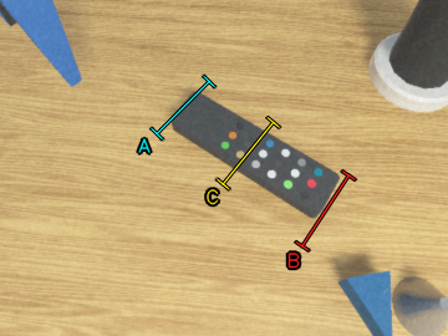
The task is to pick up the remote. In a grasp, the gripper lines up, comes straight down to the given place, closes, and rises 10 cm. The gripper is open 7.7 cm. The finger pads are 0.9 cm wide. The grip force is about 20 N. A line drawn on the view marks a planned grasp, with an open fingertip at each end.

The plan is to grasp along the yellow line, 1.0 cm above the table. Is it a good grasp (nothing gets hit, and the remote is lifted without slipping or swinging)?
Yes
